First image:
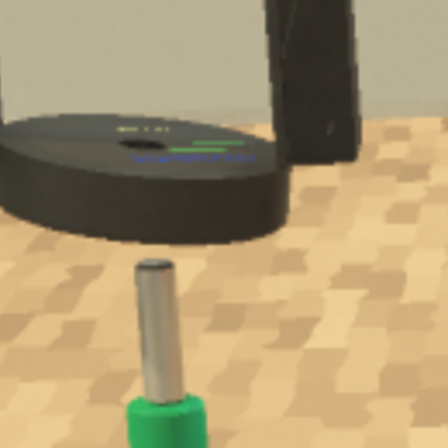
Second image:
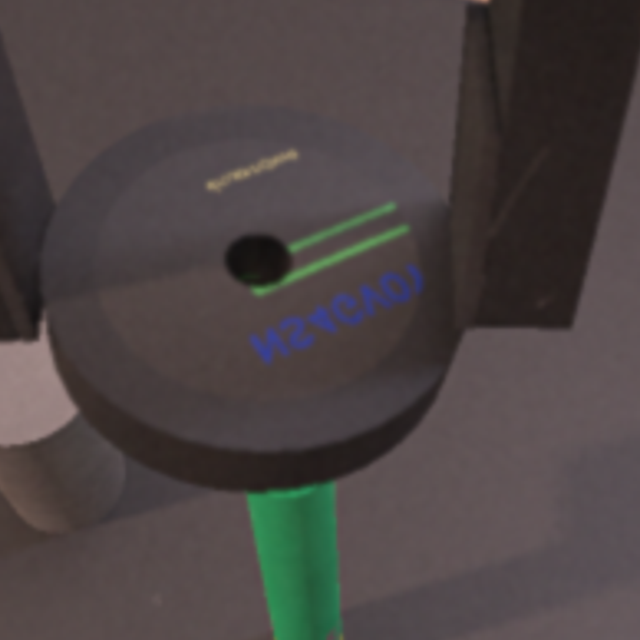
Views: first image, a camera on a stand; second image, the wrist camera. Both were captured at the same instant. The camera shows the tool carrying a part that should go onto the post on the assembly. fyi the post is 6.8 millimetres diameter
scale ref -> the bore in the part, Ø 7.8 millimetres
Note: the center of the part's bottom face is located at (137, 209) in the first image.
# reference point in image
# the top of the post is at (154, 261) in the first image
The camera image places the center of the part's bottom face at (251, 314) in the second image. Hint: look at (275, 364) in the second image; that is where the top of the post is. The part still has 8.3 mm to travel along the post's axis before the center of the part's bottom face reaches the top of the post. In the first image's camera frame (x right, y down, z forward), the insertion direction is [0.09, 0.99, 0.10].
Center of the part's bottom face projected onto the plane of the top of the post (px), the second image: (256, 352)
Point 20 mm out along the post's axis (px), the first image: (145, 140)
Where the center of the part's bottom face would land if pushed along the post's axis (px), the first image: (141, 259)
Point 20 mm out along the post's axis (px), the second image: (264, 267)

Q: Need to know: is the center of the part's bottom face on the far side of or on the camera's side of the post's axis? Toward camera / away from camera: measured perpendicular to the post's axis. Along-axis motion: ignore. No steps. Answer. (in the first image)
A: Far side

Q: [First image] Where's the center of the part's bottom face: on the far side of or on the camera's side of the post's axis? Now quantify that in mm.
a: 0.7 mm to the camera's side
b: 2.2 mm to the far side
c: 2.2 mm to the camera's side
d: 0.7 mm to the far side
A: b
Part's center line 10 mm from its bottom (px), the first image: (142, 150)

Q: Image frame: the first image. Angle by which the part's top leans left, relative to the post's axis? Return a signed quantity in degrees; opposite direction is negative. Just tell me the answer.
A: -8

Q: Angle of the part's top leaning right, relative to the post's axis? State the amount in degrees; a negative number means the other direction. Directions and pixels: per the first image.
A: 8
